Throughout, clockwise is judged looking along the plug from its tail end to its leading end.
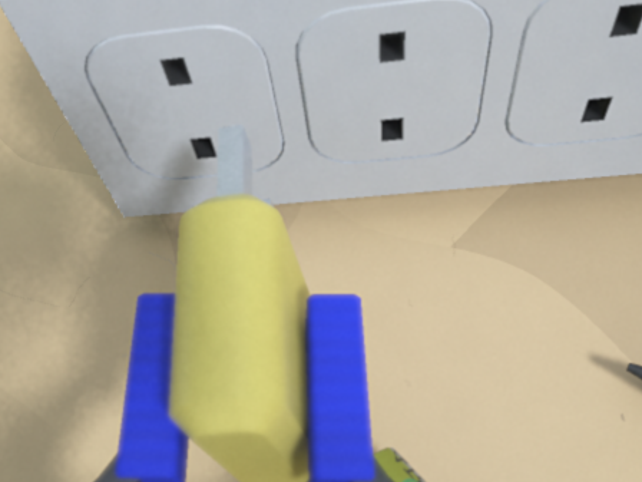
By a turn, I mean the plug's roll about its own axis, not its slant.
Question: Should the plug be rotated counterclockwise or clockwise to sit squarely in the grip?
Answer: Clockwise

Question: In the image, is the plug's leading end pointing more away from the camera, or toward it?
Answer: Away

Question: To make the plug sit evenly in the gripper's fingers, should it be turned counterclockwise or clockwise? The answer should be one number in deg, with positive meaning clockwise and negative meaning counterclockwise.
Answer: 11
